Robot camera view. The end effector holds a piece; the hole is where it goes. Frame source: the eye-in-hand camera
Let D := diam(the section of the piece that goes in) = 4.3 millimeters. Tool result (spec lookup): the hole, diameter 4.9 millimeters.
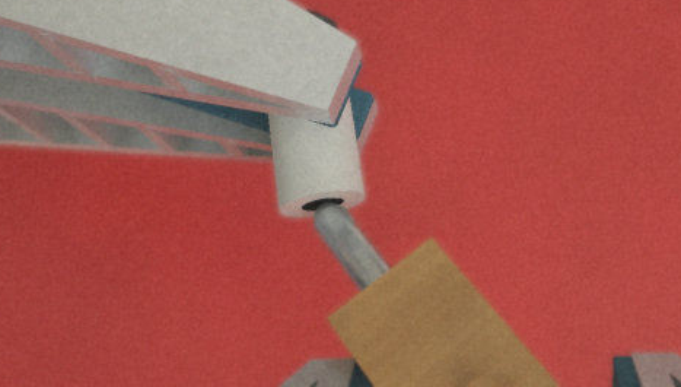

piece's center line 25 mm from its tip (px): [452, 379]
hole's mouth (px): [322, 204]

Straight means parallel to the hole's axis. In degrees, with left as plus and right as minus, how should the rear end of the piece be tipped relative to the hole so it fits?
+24°
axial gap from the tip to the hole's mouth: 0.9 mm
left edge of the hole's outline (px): [301, 208]

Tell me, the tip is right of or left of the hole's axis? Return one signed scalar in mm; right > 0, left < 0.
0.0
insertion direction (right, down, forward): [-0.22, -0.88, 0.41]
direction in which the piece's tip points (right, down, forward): [-0.62, -0.53, 0.58]
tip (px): [323, 211]
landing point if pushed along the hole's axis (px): [322, 203]

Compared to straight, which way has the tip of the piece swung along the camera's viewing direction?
Away from the camera
